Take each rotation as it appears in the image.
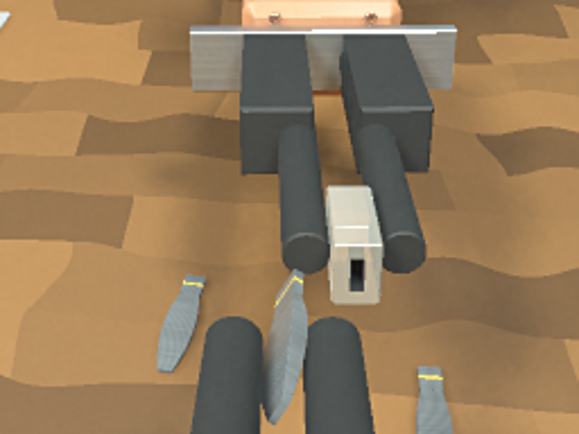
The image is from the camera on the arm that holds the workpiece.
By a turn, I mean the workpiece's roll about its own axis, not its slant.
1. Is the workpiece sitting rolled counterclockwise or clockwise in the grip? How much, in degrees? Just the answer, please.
clockwise, 31°
